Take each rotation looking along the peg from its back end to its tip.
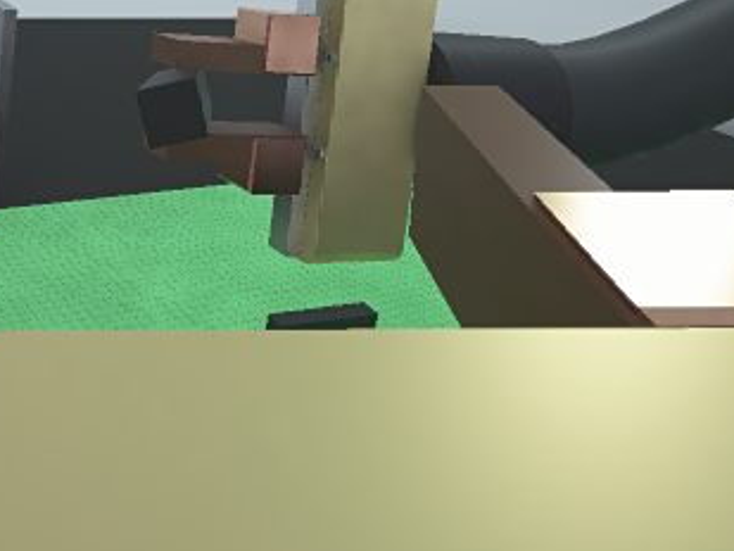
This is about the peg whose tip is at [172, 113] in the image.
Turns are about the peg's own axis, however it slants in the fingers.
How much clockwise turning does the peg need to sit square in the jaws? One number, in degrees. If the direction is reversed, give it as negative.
-20
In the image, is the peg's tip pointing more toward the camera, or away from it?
Toward
